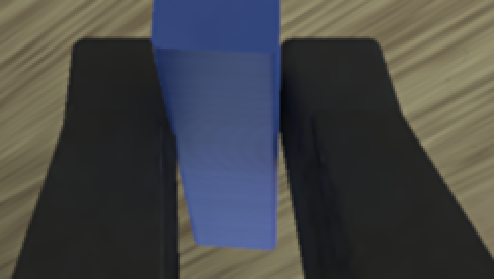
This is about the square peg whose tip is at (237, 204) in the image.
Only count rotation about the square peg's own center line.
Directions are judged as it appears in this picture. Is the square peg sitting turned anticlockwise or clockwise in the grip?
clockwise
